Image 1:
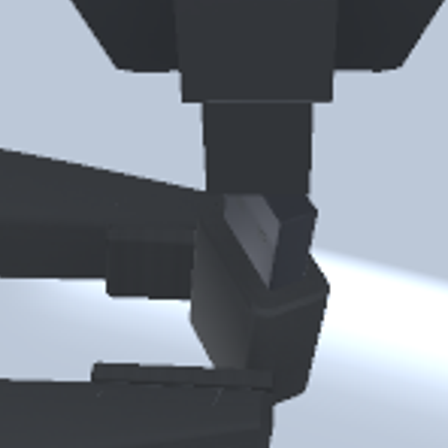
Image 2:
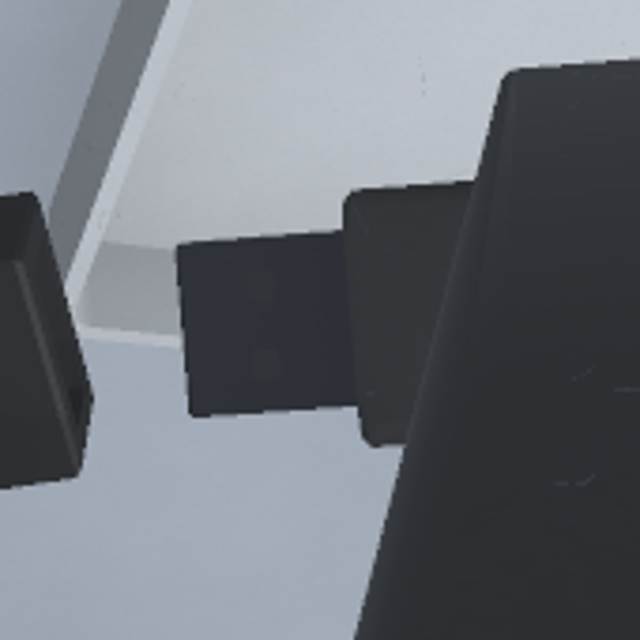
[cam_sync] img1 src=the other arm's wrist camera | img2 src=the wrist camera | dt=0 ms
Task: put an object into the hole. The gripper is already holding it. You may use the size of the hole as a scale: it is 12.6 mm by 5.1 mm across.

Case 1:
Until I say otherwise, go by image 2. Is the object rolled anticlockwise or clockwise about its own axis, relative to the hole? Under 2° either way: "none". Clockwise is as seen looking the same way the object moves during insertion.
Clockwise
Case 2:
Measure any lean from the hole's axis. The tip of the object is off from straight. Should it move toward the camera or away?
toward
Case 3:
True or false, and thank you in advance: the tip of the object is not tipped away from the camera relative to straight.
False
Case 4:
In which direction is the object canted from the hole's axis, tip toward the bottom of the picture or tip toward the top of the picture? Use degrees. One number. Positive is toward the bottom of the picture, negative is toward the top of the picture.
-4
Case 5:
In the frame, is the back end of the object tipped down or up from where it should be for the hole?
down
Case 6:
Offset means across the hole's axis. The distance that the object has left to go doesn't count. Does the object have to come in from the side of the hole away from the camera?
Yes
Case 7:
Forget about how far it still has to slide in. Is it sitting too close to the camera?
No
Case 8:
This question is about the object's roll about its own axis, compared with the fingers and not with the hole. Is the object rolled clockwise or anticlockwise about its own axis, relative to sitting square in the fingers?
Clockwise
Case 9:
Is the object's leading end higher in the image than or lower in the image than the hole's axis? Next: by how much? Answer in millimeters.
Lower, 1.0 mm
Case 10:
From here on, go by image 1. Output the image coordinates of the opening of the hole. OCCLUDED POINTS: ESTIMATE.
[259, 135]
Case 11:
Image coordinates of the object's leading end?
[274, 178]
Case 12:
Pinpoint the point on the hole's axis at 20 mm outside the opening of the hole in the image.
[260, 263]
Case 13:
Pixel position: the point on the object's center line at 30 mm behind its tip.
[249, 336]
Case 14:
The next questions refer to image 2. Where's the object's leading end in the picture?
[188, 329]
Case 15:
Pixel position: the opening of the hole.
[60, 333]
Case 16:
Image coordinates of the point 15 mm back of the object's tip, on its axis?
[402, 313]
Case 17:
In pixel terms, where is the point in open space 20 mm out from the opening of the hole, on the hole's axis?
[350, 288]
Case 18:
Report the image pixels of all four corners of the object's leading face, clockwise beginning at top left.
[173, 244], [187, 241], [202, 410], [188, 419]
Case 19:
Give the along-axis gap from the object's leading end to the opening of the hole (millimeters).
8.3 mm
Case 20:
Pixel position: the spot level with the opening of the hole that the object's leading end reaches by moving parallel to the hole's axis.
[70, 347]
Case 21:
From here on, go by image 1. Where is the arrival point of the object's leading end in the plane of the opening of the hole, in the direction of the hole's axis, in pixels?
[274, 121]
